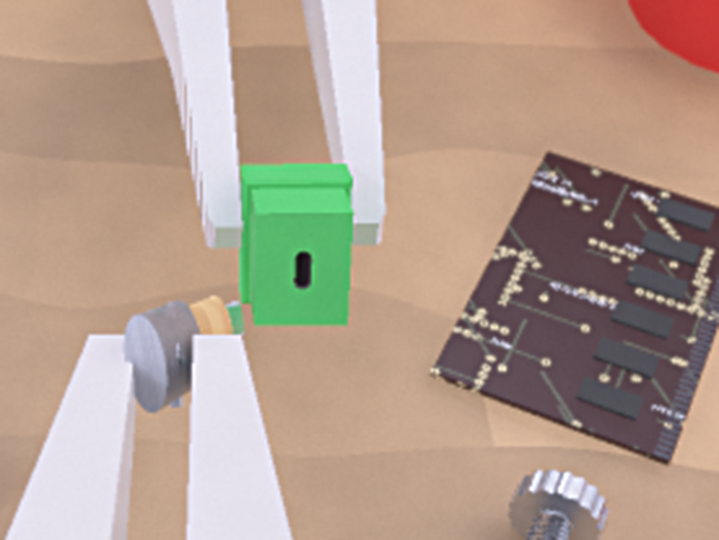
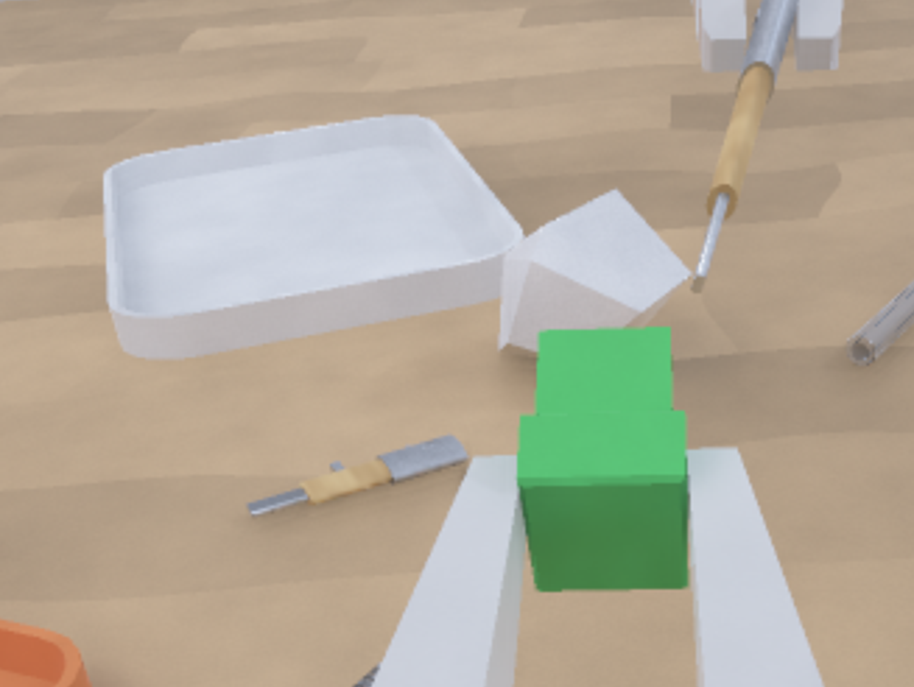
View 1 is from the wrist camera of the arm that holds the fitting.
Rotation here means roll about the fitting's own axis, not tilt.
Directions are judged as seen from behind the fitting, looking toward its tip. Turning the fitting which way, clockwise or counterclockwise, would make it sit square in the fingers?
Clockwise
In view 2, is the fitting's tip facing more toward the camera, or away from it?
Toward
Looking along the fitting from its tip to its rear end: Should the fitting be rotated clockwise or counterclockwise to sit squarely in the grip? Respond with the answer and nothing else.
Counterclockwise
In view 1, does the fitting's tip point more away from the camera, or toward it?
Away
